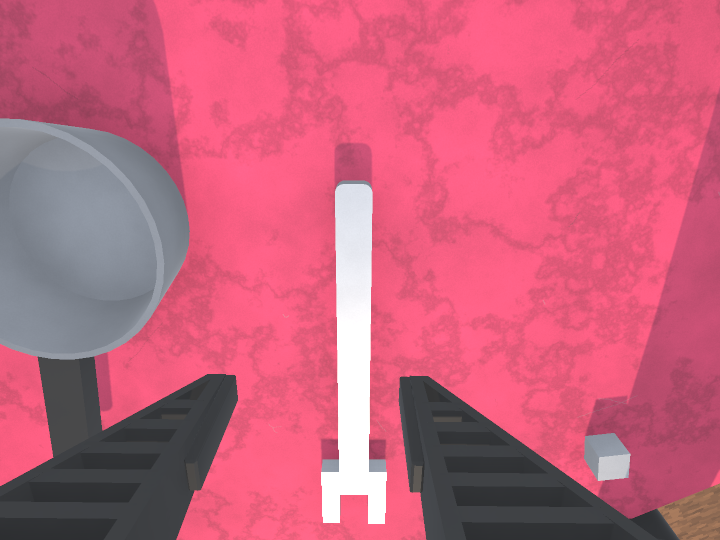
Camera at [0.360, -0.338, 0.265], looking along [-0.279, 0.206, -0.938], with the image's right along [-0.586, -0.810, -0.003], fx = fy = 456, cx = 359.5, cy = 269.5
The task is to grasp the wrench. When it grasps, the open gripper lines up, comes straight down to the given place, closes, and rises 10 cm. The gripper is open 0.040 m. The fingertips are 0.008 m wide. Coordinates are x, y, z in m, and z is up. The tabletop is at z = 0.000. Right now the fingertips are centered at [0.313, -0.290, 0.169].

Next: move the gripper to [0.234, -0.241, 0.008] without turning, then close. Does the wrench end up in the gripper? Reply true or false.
true

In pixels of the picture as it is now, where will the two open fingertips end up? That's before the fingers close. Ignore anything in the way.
[324, 361] and [386, 362]

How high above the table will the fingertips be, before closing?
0.008 m

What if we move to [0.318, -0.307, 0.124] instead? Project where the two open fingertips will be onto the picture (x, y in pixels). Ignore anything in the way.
[300, 271] and [421, 272]

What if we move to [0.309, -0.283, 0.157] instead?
[238, 384] and [382, 386]

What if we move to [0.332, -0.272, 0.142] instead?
[172, 319] and [305, 320]

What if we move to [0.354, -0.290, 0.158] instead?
[139, 245] and [301, 246]
